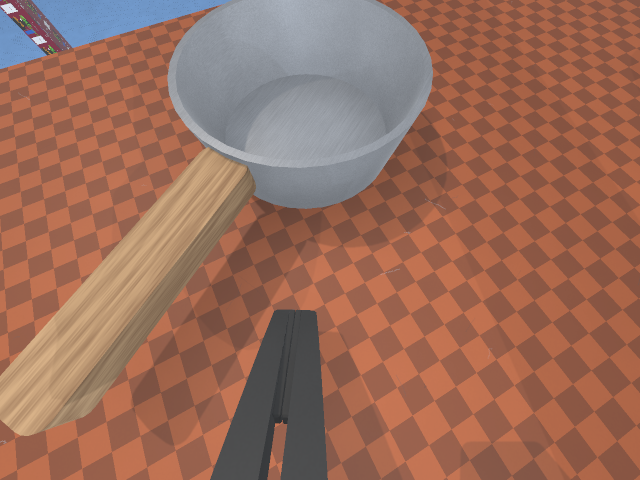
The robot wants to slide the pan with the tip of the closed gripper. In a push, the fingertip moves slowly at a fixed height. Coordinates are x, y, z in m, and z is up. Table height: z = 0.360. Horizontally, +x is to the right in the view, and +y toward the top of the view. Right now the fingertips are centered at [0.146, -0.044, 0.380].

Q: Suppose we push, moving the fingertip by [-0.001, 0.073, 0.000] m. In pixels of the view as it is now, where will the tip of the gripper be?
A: [299, 161]

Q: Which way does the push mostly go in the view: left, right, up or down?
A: up

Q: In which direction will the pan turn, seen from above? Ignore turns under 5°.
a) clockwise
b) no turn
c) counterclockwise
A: b

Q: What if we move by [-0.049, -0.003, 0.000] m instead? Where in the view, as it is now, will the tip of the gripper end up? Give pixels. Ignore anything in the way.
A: [171, 321]

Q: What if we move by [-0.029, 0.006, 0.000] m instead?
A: [224, 297]
